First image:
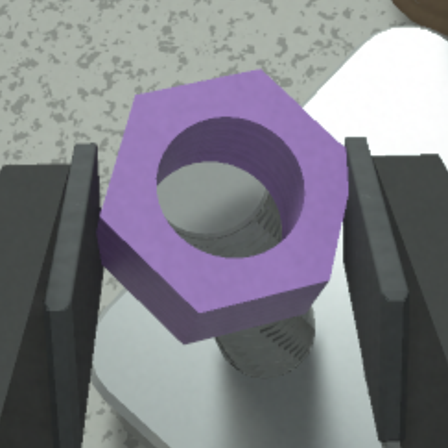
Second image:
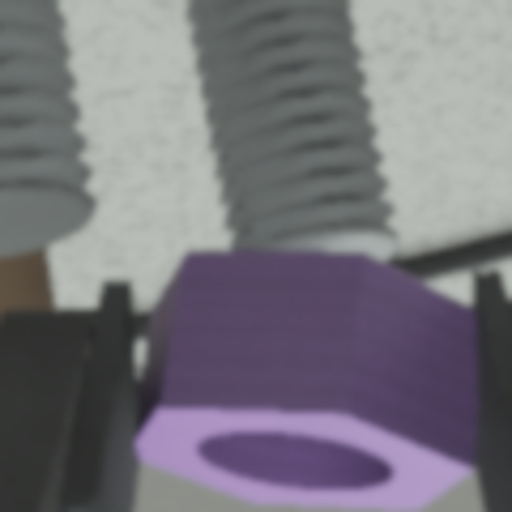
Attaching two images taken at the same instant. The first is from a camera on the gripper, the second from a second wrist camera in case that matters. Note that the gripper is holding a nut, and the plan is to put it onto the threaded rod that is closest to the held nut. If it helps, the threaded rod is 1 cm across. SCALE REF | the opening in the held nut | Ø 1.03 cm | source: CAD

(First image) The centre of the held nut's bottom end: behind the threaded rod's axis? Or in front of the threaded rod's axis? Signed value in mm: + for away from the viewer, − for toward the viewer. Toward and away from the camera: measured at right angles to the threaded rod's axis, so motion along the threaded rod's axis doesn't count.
-5.9

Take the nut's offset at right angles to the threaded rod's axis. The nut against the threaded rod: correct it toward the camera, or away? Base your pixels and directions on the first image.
away

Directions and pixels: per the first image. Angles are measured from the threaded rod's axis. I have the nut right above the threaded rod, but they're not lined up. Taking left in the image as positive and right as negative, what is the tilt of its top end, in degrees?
-15°

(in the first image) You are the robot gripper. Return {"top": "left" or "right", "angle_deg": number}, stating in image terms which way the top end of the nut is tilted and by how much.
{"top": "right", "angle_deg": 15}

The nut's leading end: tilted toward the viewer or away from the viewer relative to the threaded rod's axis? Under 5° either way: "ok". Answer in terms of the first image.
Away

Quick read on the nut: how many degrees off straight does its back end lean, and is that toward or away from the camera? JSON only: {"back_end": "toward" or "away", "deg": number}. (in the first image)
{"back_end": "toward", "deg": 11}
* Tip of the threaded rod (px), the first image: [209, 180]
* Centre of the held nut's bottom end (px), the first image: [213, 227]
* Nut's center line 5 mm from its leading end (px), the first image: [223, 203]
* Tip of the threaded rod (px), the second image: [317, 261]
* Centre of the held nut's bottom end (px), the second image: [316, 307]
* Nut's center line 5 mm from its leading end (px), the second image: [304, 397]
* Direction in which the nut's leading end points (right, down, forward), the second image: [0.12, -0.92, 0.38]
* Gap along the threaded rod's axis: 4.1 mm
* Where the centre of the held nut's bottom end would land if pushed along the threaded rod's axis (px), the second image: [302, 233]
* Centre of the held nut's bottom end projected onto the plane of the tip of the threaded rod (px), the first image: [222, 249]
